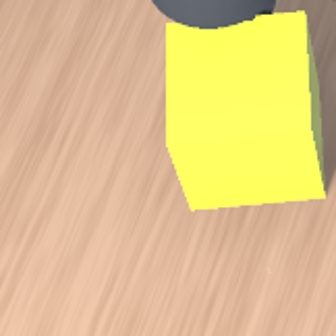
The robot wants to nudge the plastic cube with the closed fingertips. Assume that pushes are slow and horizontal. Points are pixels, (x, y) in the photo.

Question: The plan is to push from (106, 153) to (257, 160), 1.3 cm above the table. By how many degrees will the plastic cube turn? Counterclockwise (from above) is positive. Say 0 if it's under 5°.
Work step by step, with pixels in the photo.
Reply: In the photo, it goes mostly right.
The center of mass is at (247, 112). Projected to the push's height, it's at (252, 131).
The push's line passes below the center of mass.
Pushing right, below the center of mass, turns it counterclockwise.
Answer: 34
